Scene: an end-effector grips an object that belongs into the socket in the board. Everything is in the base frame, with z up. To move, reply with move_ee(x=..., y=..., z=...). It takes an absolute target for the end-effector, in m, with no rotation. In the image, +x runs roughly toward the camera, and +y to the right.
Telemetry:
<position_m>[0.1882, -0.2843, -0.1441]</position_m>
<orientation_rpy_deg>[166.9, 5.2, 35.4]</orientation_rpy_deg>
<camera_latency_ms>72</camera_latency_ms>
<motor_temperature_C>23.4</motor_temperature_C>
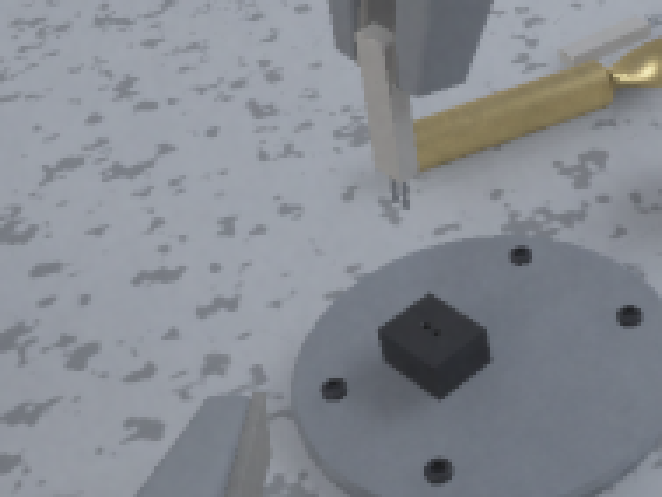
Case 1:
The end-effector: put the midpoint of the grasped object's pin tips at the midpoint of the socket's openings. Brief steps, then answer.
Now at [0.1882, -0.2843, -0.1441]
Move by [-0.0008, 0.0011, -0.0267]
x: 0.1882 - 0.0008 = 0.1874
y: -0.2843 + 0.0011 = -0.2832
z: -0.1441 - 0.0267 = -0.1708
=> move_ee(x=0.1874, y=-0.2832, z=-0.1708)
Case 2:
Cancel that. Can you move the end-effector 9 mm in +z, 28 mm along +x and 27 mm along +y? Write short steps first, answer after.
Now at [0.1882, -0.2843, -0.1441]
Move by [0.0280, 0.0270, 0.0090]
x: 0.1882 + 0.0280 = 0.2162
y: -0.2843 + 0.0270 = -0.2573
z: -0.1441 + 0.0090 = -0.1351
=> move_ee(x=0.2162, y=-0.2573, z=-0.1351)
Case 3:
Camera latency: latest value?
72 ms
